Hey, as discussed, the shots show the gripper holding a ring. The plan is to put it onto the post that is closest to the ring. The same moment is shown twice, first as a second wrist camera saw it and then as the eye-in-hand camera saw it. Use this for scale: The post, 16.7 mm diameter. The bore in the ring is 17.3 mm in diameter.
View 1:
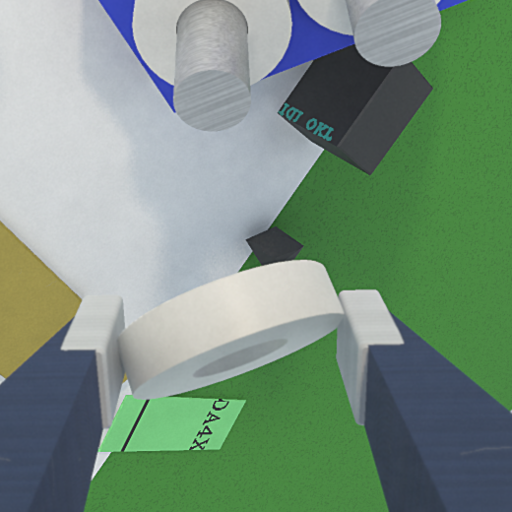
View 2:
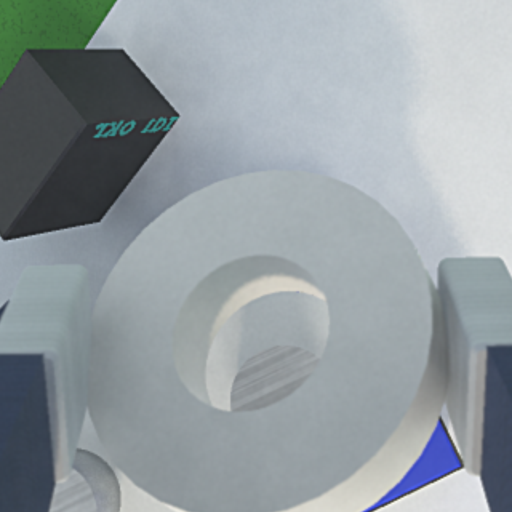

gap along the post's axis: 0.050 m
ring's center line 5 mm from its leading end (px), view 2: (263, 346)
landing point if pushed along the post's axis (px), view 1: (219, 118)
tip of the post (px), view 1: (212, 102)
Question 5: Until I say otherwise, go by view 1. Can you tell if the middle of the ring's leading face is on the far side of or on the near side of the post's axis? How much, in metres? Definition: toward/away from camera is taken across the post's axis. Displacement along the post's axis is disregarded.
far side, 0.005 m
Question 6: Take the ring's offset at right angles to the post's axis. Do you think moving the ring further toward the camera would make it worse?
No
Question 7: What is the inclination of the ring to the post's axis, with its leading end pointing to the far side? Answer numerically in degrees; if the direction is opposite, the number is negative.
-21
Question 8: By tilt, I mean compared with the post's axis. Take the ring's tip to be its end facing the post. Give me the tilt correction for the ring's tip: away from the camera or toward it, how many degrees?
Away from the camera, 21°
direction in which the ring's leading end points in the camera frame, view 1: [-0.34, -0.88, 0.32]
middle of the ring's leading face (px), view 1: (221, 307)
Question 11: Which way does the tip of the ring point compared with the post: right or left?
Left
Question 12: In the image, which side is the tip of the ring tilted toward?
Left
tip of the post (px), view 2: (284, 401)
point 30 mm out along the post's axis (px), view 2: (289, 403)
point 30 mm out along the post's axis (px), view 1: (212, 204)
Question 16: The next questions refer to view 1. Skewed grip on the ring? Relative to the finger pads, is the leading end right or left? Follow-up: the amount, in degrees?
left, 19 degrees
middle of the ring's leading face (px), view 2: (278, 363)
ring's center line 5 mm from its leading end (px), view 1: (231, 334)
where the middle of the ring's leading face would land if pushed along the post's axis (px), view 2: (274, 370)
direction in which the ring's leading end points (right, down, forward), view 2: [0.36, 0.50, 0.79]
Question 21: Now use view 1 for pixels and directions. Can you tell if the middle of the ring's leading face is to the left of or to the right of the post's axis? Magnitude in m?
right, 0.002 m
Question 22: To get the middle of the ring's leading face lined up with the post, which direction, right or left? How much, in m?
left, 0.002 m
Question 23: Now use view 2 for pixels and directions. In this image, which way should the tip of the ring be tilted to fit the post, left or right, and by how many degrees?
Left, 19 degrees
